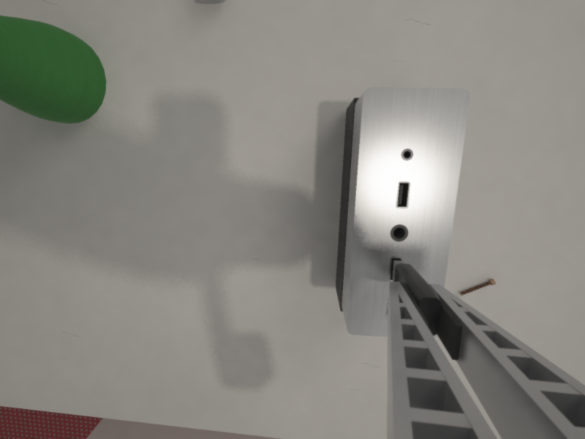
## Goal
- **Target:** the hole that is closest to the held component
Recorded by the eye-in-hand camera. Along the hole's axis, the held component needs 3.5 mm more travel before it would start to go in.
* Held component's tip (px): (397, 271)
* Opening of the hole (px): (395, 269)
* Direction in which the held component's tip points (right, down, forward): [0.13, -0.13, 0.98]
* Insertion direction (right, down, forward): [0.06, -0.19, 0.98]
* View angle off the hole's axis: 25.2°
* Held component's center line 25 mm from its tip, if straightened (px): (413, 292)
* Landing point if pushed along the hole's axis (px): (395, 269)
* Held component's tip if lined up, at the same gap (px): (397, 271)
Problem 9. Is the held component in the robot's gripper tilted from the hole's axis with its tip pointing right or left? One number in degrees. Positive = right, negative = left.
4.4
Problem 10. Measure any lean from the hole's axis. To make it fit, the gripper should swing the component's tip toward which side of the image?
Left
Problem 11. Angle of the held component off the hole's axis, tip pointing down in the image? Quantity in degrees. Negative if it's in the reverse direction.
3.4
